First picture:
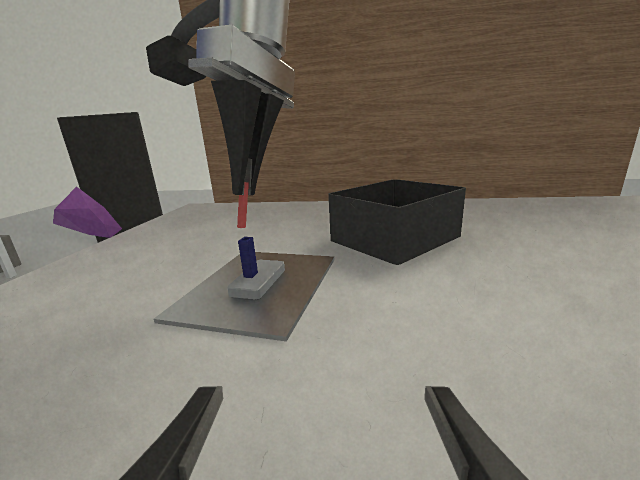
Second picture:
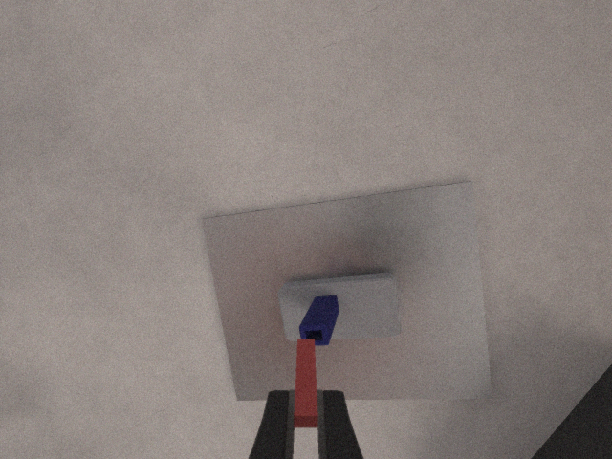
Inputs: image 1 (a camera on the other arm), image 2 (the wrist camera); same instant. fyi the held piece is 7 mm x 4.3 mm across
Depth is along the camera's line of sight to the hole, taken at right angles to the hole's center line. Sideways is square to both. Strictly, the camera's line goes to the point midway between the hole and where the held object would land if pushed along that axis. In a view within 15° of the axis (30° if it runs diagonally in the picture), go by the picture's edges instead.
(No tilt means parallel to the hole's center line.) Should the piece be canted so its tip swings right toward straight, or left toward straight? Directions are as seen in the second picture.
Right
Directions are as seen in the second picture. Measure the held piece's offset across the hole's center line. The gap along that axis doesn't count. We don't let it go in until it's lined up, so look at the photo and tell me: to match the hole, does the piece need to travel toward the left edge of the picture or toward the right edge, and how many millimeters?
Toward the right edge, 2 mm
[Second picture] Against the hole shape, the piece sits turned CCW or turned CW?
CW
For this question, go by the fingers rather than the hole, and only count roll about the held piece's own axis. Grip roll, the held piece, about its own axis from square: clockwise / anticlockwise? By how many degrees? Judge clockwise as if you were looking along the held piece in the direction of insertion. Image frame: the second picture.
0.0°
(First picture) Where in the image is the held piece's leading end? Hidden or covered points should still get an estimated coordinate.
(241, 227)
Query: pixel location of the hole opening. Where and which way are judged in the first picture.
(245, 238)
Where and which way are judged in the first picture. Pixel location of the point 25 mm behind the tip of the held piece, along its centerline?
(243, 200)
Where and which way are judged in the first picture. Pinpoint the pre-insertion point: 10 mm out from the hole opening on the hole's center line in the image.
(244, 228)
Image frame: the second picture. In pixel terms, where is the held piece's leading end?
(305, 343)
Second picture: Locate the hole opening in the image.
(313, 335)
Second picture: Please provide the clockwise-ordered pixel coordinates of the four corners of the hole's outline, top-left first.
(304, 331), (321, 330), (322, 340), (306, 341)
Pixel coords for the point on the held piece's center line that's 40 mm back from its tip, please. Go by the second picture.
(305, 418)
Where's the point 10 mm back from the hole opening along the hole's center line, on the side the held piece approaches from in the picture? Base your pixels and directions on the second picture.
(309, 347)
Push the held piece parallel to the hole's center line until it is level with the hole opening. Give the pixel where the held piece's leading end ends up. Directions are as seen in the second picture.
(311, 331)
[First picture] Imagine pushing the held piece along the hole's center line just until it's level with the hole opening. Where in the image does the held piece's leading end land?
(243, 239)
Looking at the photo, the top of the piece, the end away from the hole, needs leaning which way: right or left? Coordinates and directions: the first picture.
left
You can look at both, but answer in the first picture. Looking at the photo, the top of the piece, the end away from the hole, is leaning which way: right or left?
right
